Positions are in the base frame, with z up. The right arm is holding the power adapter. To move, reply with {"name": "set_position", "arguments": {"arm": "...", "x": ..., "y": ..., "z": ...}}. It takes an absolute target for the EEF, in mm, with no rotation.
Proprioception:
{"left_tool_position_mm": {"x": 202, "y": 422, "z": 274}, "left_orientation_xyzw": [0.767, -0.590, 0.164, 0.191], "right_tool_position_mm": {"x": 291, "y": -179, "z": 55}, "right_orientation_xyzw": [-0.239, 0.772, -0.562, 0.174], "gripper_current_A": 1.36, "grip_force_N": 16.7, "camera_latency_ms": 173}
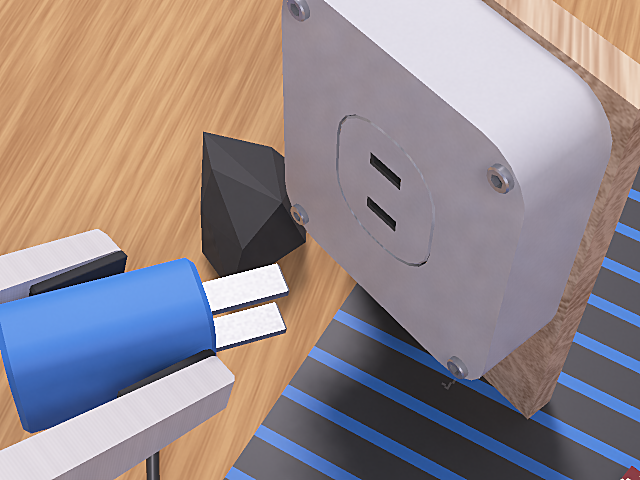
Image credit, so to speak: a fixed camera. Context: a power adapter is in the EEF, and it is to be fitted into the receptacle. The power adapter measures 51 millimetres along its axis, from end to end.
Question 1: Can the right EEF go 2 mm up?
{"name": "set_position", "arguments": {"arm": "right", "x": 291, "y": -179, "z": 57}}
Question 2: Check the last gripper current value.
1.36 A
